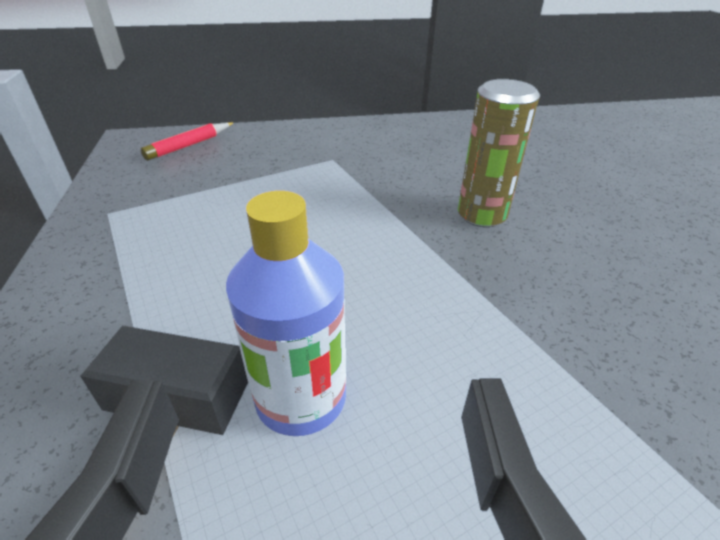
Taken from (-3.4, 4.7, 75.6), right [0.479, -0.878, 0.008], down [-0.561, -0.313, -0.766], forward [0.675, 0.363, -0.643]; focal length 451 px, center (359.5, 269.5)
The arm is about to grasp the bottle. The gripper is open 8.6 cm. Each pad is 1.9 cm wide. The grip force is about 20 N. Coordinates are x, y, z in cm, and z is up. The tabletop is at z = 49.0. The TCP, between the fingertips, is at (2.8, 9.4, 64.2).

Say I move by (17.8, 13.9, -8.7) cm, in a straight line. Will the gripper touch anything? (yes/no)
yes
